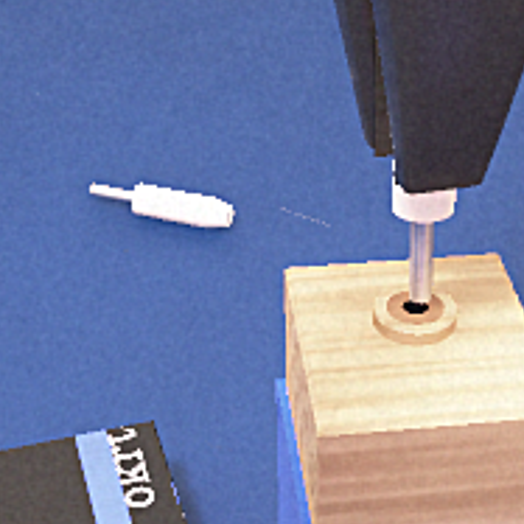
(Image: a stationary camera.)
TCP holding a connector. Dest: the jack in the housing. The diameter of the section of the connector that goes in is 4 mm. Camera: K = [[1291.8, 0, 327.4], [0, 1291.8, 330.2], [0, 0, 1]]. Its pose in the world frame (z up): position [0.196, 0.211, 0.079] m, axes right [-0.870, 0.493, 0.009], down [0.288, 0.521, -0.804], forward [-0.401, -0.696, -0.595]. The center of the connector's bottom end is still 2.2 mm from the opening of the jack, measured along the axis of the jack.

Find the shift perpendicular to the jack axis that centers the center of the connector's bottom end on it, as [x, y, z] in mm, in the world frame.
[0.1, -1.2, 0.0]
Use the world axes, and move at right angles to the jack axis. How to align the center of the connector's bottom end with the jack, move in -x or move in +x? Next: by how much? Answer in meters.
0.000 m
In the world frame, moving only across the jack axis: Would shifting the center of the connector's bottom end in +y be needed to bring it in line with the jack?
no
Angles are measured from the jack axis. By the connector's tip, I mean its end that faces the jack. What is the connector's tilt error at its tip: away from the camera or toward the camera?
The tip is off by 4° toward the camera.
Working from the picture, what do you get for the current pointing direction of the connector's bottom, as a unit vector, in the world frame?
[0.02, 0.07, -1.00]
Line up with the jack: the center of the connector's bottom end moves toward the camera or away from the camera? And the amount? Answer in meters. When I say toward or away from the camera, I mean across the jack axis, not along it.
0.001 m away
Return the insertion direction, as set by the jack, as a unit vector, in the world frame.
[0.00, 0.00, -1.00]
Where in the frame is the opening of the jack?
[415, 307]
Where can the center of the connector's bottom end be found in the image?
[420, 300]
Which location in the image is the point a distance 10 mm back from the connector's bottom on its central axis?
[421, 250]
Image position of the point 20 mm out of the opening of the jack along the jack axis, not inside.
[421, 209]
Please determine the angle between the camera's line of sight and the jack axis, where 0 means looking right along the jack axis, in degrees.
55
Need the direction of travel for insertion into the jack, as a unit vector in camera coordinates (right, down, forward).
[-0.01, 0.80, 0.60]
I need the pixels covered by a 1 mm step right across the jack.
5.7
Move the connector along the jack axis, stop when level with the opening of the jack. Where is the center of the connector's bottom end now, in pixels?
[419, 310]
